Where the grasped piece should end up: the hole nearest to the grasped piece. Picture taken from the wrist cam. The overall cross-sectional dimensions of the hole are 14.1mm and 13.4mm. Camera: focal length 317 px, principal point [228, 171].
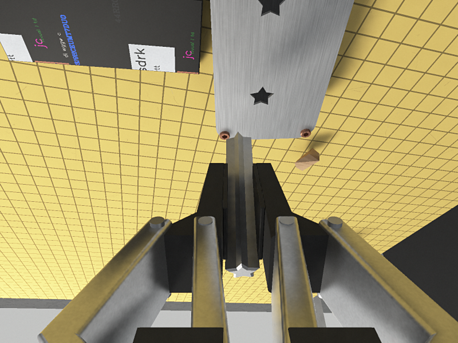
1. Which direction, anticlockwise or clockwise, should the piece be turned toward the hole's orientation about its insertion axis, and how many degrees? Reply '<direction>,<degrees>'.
clockwise,5.7
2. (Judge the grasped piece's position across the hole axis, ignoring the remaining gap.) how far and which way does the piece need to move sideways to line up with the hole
15.4 mm right
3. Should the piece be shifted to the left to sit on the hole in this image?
No
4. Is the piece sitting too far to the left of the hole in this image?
Yes
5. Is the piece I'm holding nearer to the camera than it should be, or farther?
It's farther than it should be.
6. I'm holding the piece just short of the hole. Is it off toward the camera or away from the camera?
It's off away from the camera.
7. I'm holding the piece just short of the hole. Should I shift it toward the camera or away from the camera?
I should shift it toward the camera.
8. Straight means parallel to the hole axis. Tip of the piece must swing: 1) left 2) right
1
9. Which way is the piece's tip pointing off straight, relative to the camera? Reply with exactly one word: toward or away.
away
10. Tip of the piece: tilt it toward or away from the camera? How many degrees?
Toward, 3.7°
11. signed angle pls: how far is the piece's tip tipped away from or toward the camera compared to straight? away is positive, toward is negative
+3.7°
